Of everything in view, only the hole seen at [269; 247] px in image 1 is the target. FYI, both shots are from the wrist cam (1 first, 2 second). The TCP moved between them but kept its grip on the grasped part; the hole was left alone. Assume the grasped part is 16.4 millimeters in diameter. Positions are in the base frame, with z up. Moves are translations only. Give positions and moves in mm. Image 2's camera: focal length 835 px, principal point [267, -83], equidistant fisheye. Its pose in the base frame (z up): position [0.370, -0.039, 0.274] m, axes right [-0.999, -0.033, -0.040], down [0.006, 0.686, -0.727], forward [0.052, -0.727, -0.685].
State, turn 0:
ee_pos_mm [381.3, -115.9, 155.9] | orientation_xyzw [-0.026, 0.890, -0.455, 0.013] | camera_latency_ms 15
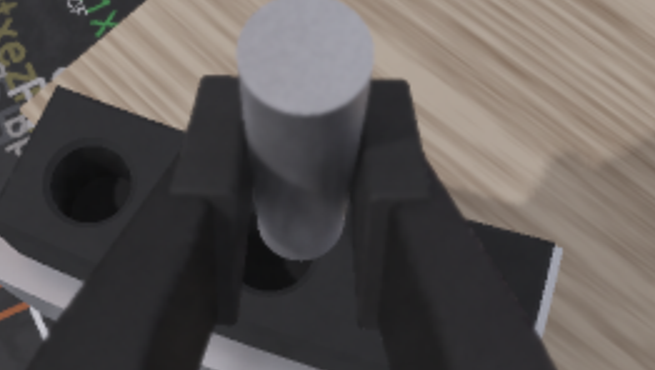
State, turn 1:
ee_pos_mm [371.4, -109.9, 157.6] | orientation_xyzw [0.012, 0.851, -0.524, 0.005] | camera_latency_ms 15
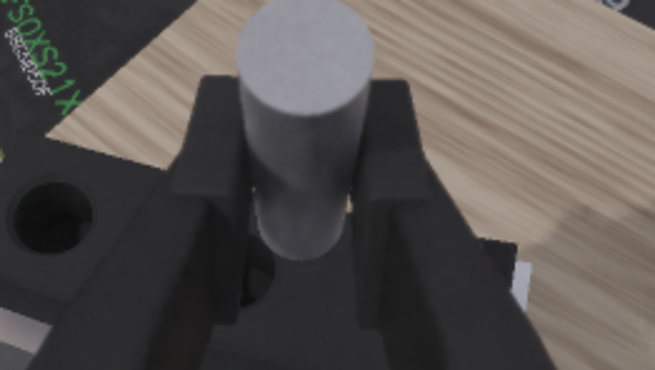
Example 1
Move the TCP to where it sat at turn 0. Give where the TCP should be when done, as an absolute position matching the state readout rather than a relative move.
[381.3, -115.9, 155.9]
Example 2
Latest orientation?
[0.012, 0.851, -0.524, 0.005]
